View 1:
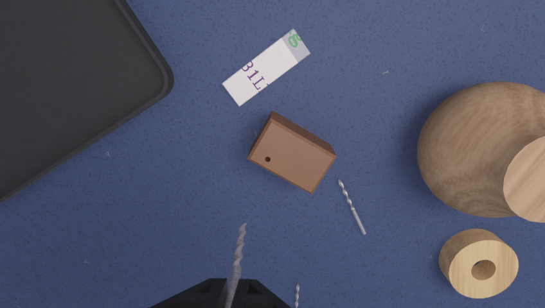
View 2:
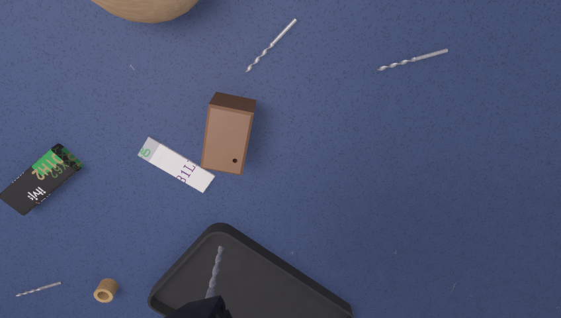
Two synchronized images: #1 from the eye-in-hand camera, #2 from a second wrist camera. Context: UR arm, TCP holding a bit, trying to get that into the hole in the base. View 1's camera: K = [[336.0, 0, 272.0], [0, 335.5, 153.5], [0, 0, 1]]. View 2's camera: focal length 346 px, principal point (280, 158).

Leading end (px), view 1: (243, 225)
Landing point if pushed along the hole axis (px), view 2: (238, 167)
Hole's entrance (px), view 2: (234, 160)
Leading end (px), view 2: (221, 247)
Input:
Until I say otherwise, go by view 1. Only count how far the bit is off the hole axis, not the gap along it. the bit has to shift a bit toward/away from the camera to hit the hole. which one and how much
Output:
toward, 1.3 mm
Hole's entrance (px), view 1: (267, 159)
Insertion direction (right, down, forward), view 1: [0.03, -0.28, 0.96]
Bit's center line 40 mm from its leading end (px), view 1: (232, 293)
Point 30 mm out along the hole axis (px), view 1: (265, 175)
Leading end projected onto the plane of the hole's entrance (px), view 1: (258, 159)
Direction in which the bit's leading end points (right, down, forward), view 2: [0.00, -0.40, 0.92]
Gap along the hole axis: 88.9 mm
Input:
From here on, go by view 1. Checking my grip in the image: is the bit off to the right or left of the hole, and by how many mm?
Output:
Left, 5.7 mm
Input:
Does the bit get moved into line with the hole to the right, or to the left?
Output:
right
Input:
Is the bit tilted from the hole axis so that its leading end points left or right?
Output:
Left
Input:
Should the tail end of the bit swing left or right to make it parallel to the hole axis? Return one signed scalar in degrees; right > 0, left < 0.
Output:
-2.0
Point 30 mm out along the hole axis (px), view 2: (230, 181)
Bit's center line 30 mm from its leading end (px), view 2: (210, 292)
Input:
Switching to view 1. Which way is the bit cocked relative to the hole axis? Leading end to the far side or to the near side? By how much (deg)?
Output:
Far side, 0.6°
